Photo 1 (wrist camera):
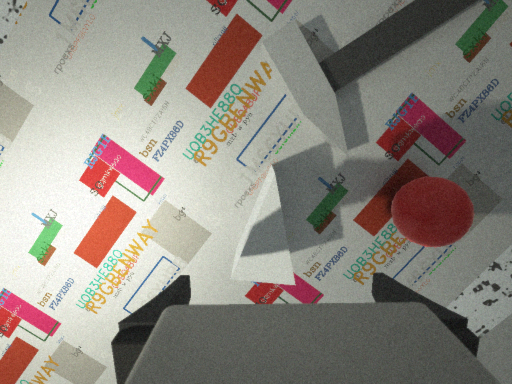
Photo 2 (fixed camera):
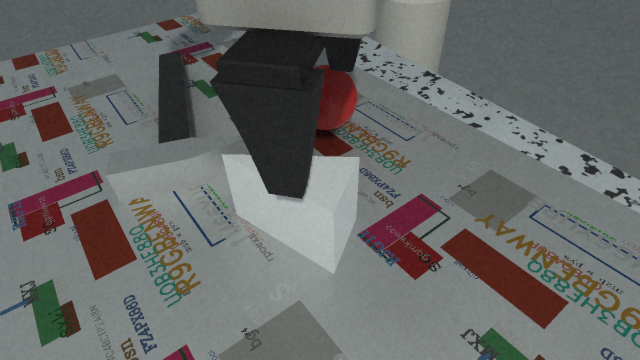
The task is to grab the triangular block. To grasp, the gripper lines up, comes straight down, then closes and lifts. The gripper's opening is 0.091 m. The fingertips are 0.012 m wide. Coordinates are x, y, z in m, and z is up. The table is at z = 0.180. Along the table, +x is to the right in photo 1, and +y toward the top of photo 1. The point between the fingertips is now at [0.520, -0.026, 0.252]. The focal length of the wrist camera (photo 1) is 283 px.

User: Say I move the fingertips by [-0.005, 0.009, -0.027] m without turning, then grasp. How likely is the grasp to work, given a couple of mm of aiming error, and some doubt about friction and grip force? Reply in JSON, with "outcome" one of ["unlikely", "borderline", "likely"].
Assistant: {"outcome": "borderline"}
